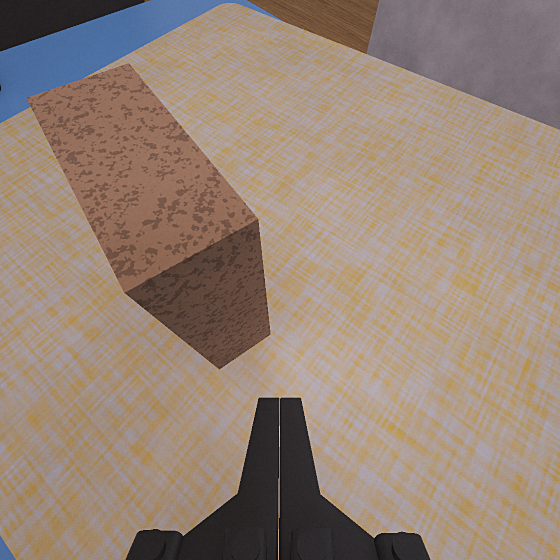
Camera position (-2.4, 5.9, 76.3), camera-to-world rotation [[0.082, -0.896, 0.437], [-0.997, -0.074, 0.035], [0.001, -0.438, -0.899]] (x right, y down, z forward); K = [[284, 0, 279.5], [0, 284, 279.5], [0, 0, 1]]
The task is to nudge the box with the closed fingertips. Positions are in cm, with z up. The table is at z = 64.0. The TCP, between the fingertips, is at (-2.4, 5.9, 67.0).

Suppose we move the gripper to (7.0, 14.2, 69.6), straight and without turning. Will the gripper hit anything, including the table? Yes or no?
Yes
